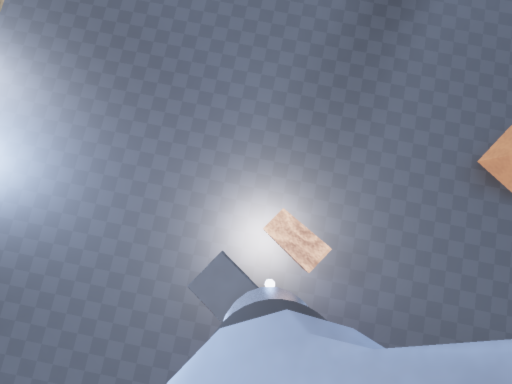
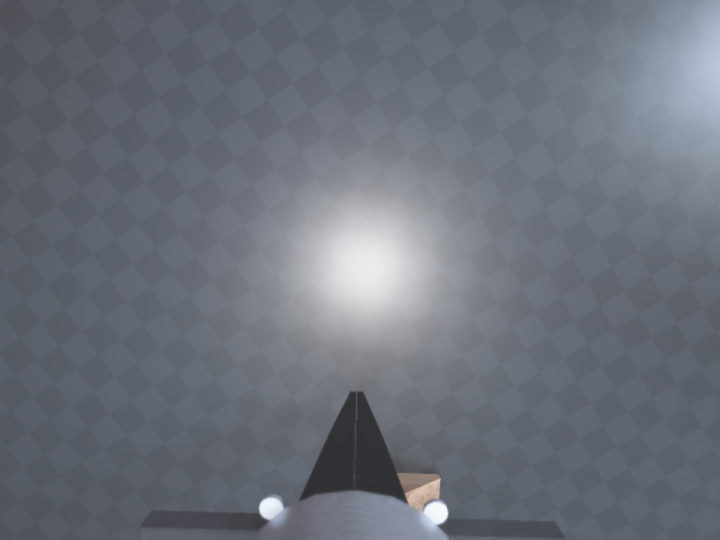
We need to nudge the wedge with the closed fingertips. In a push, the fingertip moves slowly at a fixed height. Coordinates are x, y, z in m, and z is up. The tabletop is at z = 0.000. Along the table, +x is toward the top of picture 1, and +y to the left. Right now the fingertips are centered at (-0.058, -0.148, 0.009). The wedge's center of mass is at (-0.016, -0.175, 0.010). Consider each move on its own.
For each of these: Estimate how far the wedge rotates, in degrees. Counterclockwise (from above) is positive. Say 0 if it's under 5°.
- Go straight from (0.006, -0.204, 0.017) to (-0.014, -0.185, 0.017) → -12
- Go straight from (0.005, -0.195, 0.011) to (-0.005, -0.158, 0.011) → 41
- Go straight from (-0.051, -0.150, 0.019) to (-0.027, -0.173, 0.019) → 15
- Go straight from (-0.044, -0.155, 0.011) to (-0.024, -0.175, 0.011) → 15
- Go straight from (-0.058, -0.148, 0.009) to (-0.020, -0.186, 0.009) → 49
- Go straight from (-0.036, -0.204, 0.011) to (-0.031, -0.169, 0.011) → -24
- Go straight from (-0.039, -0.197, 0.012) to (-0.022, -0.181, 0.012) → 0
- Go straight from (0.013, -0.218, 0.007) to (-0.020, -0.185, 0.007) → -26
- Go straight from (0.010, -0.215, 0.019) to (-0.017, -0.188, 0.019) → -17
